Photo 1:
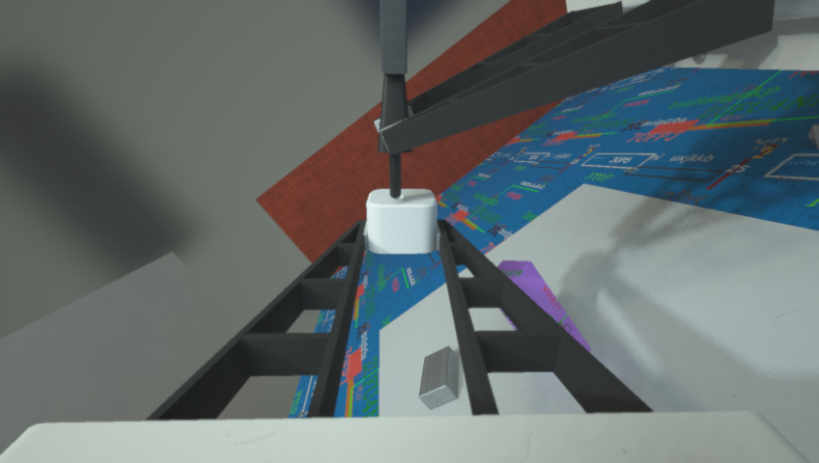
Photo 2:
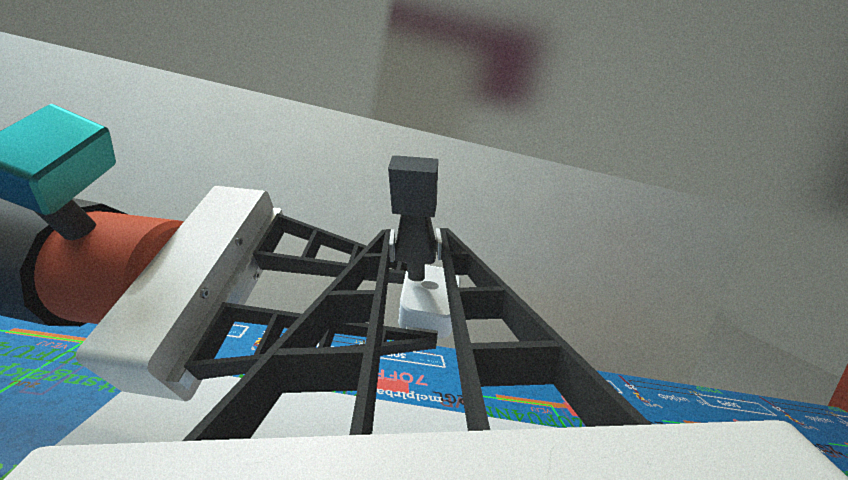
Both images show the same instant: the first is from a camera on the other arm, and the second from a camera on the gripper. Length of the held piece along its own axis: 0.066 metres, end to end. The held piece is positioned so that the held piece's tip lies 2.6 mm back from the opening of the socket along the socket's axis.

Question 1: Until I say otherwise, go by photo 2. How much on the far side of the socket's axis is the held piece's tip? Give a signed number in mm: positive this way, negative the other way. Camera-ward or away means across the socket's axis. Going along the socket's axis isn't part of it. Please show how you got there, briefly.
Photo 2: leading end at (416, 277), socket at (430, 285)
Photo 1: leading end at (395, 194), socket at (397, 196)
Let g be the gap along the axis, d the offset away from photo 2's camera, and s the offset to the right in photo 2
s ≈ -7.1 mm
In photo 2 it looks 2.1 mm out along the axis: 0.59 g + 0.81 d + 0.03 s = 2.1
In photo 1 it looks 0.7 mm out along the axis: 0.97 g + 0.26 s = 0.7
Solving: g = 2.6 mm, d = 0.9 mm
=> 0.9
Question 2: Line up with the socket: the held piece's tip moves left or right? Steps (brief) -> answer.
Leading end at (416, 277), socket at (430, 285)
Gap along the axis ≈ 2.6 mm
Pushed straight in, it lands at (415, 281)
Its miss has a component of 14.7 px left
Scale that way ≈ 2.07 px/mm
Offset = 14.7 / 2.07 = 7.1 mm
=> right
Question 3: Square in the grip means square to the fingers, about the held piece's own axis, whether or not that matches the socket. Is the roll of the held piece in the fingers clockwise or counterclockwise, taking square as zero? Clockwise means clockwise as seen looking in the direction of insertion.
clockwise
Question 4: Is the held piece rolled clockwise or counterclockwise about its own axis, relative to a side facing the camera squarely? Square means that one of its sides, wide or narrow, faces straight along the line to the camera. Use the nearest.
clockwise
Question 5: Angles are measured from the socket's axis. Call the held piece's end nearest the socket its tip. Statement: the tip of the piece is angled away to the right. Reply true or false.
true
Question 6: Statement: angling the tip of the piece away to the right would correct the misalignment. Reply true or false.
false
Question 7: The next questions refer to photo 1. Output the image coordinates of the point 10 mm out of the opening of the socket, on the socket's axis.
(397, 173)
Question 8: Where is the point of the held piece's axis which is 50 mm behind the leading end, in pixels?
(394, 55)
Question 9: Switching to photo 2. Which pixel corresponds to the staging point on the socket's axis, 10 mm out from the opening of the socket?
(432, 272)
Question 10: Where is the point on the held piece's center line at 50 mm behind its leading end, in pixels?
(414, 197)
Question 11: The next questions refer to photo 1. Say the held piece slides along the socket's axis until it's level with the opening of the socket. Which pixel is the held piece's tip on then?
(395, 201)
